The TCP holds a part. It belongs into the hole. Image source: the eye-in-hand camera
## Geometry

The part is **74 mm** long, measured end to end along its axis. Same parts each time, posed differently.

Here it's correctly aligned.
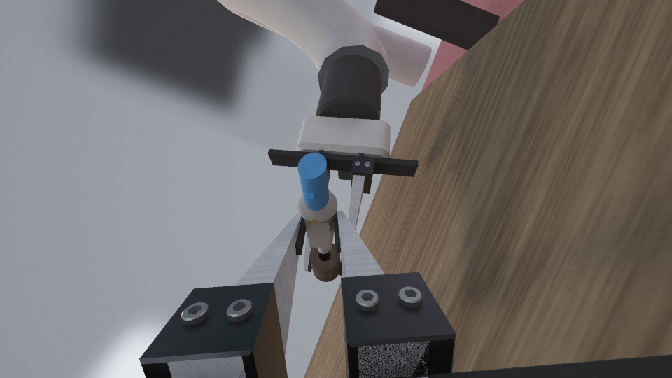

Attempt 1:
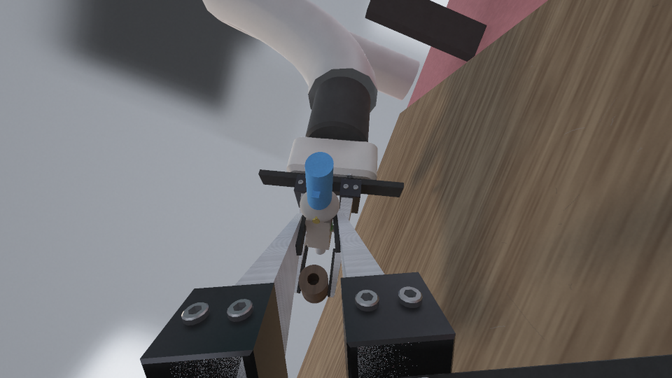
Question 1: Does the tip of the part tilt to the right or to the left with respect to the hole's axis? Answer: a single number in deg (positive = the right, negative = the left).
-2.2
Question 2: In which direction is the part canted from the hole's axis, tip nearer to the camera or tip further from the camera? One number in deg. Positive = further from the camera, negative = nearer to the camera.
0.0
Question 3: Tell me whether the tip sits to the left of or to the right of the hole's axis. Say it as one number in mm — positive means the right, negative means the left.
6.8
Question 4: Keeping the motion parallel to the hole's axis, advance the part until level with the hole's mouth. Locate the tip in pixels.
(321, 265)

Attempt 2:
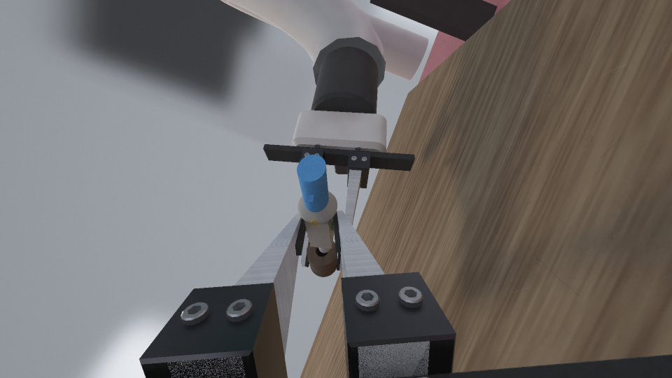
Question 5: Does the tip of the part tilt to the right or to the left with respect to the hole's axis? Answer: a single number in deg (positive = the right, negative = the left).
0.5
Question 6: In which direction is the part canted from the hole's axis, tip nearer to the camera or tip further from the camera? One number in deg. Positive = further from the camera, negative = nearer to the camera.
0.0
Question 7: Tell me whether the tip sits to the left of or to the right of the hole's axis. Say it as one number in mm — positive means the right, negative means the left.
1.9
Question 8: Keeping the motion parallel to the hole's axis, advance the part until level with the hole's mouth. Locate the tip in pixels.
(325, 252)

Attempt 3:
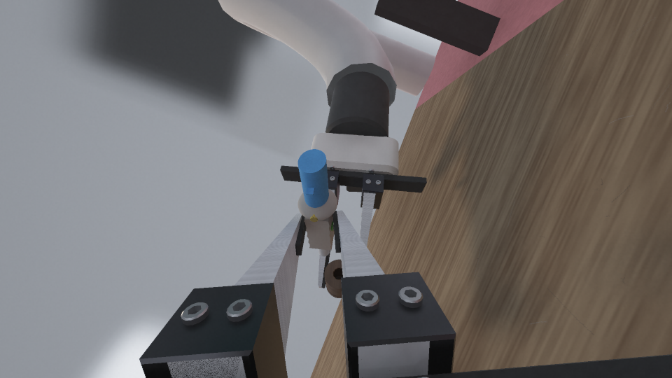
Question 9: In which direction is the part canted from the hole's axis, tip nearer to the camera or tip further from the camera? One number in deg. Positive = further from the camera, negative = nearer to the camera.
-3.0
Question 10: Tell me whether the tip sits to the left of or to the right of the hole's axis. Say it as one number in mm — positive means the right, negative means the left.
-8.2
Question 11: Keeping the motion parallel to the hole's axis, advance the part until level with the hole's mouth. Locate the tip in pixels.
(326, 265)

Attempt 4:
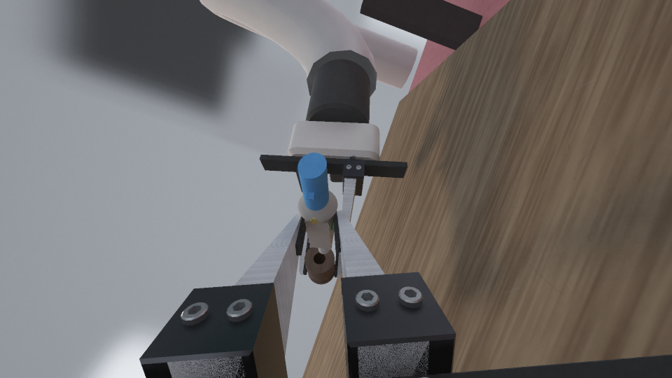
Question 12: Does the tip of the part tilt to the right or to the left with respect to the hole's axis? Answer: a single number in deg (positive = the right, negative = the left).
0.4
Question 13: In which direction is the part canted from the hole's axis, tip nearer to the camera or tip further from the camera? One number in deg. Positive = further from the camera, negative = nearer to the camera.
-0.1
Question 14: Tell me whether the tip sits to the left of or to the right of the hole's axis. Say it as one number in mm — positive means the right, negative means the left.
3.7
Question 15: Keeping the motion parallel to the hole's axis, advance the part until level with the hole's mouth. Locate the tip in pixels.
(325, 258)

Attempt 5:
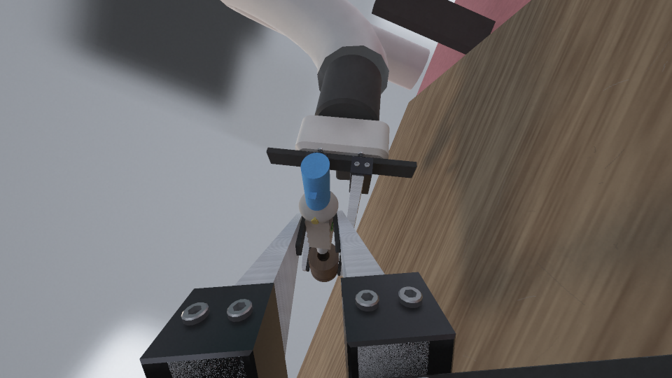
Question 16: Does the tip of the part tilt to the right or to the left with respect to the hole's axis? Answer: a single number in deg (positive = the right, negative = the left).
0.0
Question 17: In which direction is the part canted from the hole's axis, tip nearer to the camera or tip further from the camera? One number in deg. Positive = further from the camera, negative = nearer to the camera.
0.0
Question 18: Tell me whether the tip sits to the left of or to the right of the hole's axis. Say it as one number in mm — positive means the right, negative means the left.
-0.3
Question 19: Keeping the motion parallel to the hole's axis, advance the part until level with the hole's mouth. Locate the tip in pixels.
(323, 254)

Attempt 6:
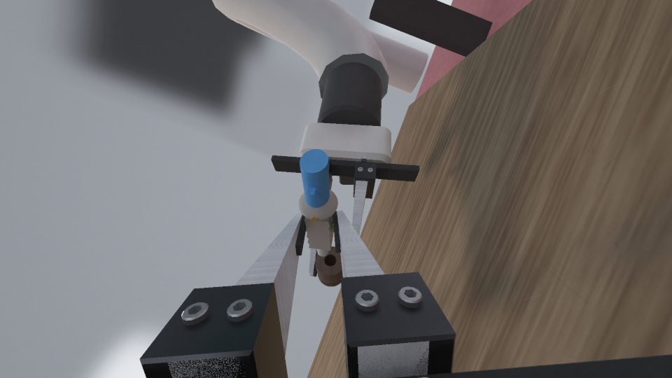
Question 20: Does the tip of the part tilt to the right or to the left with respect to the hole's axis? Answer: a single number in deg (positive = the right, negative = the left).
-0.9
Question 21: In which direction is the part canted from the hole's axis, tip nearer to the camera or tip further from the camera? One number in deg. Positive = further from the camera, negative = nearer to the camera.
-2.1
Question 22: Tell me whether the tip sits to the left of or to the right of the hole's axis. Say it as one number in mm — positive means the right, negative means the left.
-4.0
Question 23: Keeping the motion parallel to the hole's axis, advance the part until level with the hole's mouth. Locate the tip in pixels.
(324, 260)

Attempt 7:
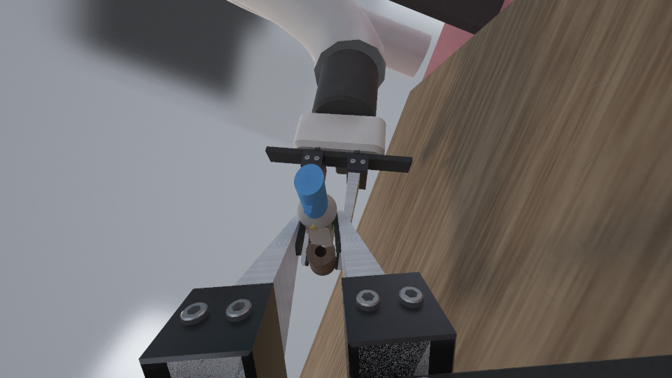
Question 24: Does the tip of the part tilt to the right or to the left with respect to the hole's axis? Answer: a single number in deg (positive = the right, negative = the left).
2.1
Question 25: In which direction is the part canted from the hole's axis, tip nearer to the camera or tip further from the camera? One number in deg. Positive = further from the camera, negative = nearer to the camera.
5.2
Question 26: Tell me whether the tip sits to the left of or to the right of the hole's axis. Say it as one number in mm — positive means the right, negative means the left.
4.4
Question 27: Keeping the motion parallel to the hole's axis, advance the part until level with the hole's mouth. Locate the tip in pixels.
(327, 251)
